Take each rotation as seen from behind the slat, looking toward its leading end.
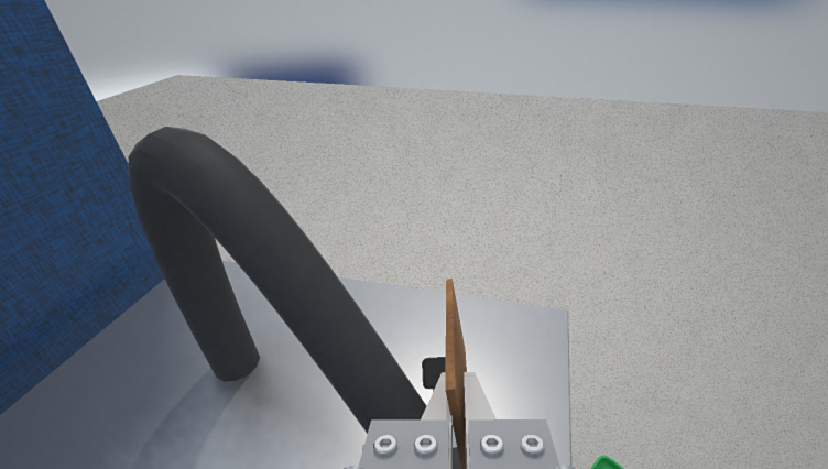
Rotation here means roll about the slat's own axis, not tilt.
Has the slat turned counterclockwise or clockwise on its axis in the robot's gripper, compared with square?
Counterclockwise
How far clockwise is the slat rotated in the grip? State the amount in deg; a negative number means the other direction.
-9
